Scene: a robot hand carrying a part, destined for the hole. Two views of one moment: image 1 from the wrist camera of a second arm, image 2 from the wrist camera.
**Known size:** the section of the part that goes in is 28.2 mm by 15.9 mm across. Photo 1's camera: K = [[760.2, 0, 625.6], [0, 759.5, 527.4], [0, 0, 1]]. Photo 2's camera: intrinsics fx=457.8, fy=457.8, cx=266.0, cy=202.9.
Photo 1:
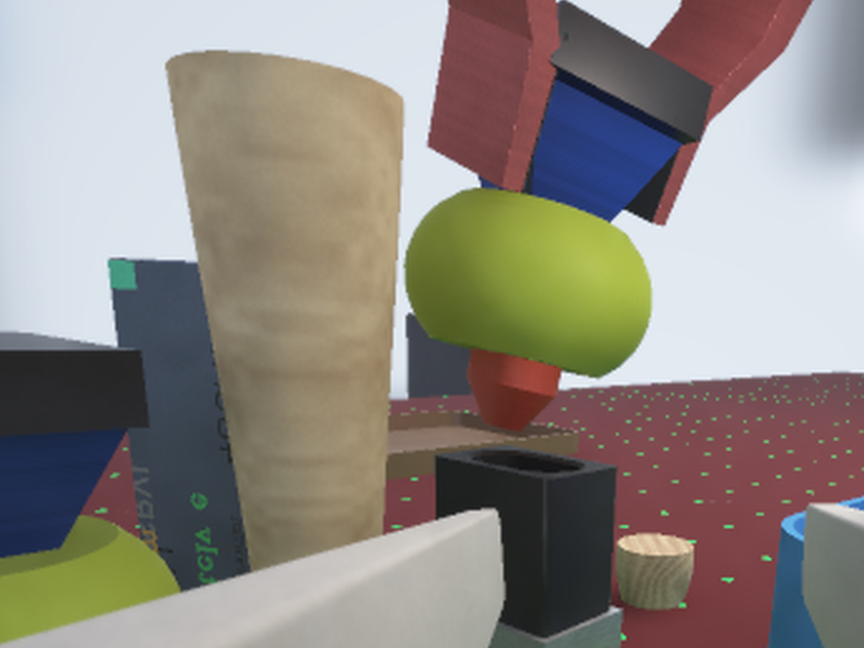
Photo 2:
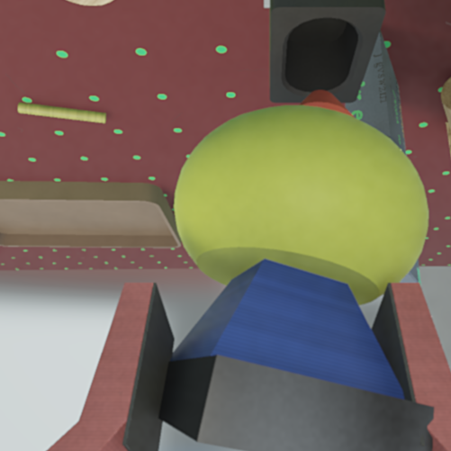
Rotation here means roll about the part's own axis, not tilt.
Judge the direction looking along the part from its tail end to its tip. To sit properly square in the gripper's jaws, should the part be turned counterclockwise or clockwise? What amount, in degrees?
21° counterclockwise

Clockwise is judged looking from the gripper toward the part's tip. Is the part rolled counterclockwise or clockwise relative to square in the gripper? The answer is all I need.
Clockwise

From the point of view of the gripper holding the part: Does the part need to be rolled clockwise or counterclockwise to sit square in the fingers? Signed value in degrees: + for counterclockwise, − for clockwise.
21

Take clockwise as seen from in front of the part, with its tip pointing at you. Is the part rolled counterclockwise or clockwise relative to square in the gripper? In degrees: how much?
21° counterclockwise
